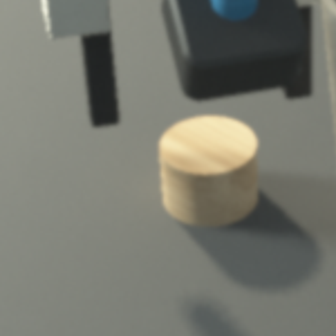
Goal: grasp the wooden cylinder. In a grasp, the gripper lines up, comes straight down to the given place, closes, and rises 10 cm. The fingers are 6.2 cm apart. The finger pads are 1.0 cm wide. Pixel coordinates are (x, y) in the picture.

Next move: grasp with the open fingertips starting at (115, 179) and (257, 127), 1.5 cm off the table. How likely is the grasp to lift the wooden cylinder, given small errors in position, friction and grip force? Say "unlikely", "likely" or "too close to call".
too close to call
